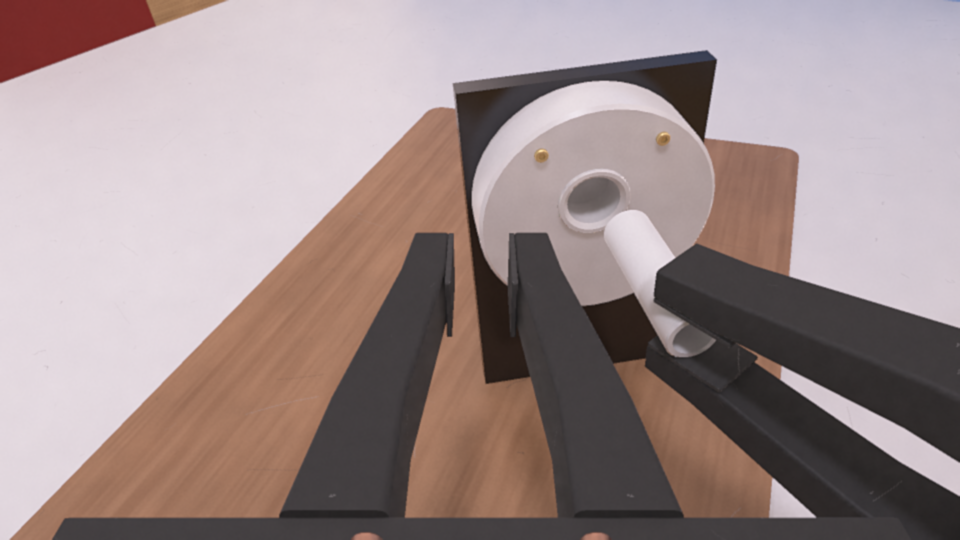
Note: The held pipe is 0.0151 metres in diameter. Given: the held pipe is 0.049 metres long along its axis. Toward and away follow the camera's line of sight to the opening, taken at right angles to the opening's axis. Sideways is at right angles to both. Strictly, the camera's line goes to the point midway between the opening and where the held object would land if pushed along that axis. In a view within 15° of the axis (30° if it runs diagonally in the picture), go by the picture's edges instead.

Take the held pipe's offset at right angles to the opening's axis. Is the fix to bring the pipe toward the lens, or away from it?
Away from the lens, 4.0 mm.

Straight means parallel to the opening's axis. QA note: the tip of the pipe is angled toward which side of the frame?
Left
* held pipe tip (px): (626, 230)
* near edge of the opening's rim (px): (584, 183)
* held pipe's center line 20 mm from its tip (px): (650, 268)
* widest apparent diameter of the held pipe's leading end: 49 px
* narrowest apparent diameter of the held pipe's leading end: 35 px
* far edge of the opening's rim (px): (605, 221)
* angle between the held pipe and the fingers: 29°
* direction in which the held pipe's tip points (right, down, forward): [-0.18, -0.61, 0.77]
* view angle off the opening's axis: 38°
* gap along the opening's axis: 25.2 mm
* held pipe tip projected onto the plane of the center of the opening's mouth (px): (604, 188)
